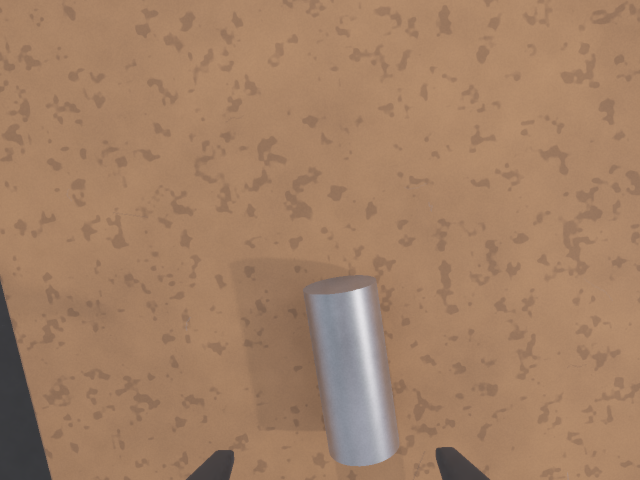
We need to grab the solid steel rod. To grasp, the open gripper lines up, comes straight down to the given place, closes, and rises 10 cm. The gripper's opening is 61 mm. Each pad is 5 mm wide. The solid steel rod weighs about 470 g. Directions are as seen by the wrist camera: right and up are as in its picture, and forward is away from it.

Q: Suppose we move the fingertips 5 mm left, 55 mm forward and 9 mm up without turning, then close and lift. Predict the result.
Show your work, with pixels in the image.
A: Open fingertips: (244, 379) and (393, 377)
Their height above the table: 34 mm
Way in: clear.
Between the pads: nothing. They close 2 mm short of it.
Answer: The fingers miss it, and close on air.

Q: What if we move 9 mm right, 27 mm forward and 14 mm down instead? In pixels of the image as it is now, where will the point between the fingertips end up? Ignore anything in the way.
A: (359, 464)

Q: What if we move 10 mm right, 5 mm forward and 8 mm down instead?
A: (365, 474)

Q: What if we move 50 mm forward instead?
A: (331, 404)
